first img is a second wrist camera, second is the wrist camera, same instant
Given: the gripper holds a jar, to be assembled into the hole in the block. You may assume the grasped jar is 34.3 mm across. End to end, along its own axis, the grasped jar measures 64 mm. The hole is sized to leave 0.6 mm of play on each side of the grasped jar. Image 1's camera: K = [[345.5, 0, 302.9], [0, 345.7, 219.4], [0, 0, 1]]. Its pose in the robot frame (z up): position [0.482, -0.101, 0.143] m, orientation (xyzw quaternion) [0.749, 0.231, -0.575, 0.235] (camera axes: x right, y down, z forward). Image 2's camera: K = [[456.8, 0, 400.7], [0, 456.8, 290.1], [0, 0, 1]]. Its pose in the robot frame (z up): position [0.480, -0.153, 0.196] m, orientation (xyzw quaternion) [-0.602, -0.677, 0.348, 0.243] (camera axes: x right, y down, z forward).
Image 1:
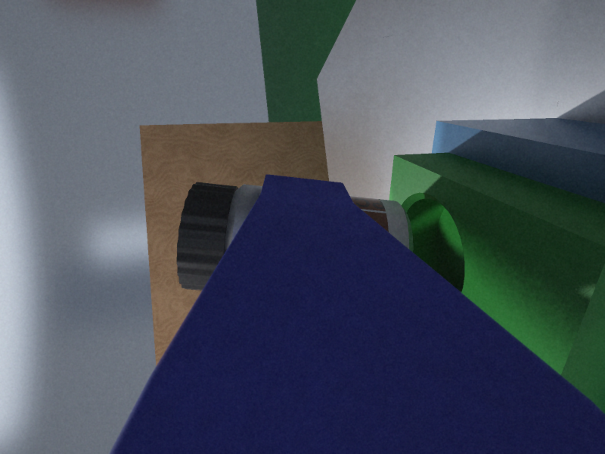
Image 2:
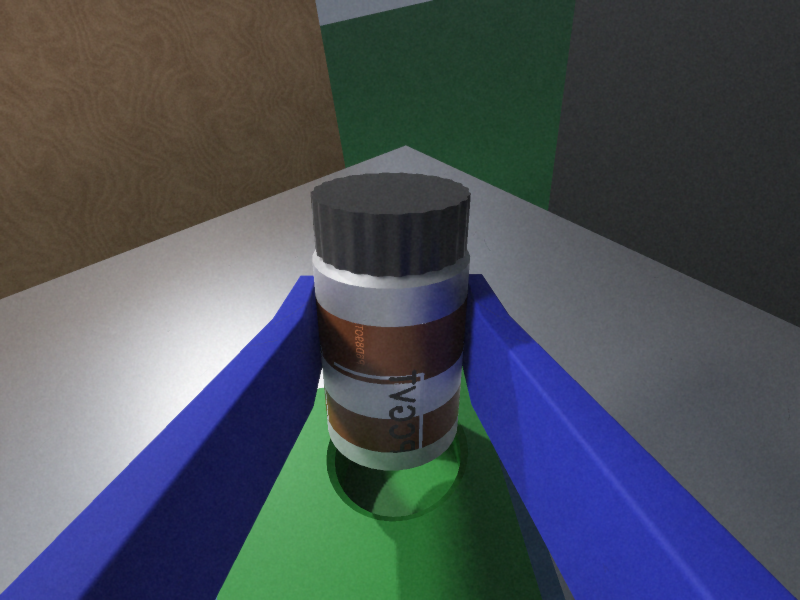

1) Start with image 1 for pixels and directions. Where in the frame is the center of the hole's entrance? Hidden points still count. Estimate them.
(422, 253)

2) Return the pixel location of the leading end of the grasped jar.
(394, 254)

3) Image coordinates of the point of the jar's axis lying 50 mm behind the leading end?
(237, 239)

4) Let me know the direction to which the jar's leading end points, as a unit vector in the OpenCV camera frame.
[0.99, 0.10, 0.08]

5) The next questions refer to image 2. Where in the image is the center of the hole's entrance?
(396, 448)

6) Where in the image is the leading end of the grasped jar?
(392, 424)

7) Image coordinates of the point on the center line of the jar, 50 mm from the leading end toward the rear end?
(391, 251)

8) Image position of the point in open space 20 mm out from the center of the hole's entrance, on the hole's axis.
(388, 405)

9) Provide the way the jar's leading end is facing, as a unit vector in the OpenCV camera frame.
[0.00, 0.89, 0.45]

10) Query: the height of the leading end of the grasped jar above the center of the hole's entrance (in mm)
9 mm

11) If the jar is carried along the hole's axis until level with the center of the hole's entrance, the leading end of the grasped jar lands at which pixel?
(396, 443)

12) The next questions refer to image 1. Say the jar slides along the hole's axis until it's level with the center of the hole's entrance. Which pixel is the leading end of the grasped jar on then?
(420, 251)

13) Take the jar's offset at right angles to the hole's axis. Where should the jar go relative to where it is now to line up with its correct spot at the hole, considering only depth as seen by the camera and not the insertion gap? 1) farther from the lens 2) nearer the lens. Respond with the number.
2

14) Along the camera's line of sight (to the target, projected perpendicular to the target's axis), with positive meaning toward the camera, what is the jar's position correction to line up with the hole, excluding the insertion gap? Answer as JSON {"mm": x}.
{"mm": 1}

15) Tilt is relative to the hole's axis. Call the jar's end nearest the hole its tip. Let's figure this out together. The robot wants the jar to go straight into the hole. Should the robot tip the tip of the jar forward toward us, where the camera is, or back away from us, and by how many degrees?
Back away from us, 7 degrees.

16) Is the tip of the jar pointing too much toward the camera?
Yes

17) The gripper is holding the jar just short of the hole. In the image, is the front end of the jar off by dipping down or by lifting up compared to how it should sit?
down

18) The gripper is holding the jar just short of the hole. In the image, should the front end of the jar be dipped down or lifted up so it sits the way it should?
up

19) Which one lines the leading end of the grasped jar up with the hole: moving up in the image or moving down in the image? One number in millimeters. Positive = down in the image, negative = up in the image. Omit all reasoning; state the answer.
+1

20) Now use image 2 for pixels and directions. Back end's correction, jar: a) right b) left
b
